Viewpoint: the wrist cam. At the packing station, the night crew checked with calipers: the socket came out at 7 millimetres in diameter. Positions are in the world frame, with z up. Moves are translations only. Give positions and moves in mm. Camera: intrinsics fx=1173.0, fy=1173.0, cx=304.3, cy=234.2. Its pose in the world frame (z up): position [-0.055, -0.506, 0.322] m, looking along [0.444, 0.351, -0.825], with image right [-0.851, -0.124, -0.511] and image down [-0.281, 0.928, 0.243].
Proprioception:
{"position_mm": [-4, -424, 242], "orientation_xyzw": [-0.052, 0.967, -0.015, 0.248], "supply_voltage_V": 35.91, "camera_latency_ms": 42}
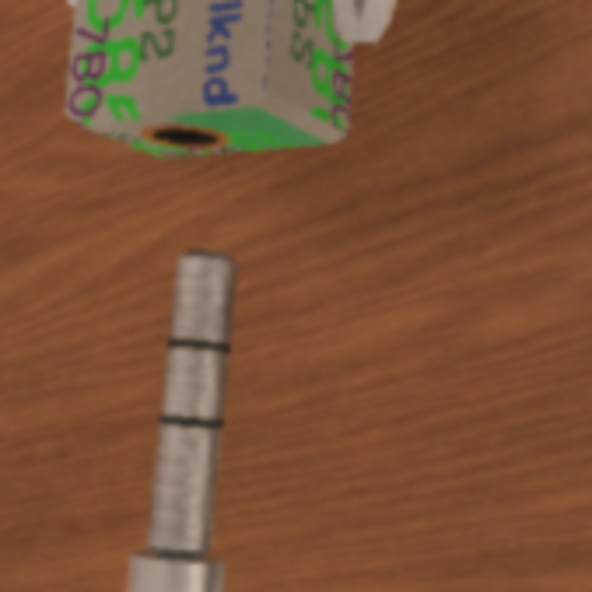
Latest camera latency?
42 ms
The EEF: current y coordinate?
-424
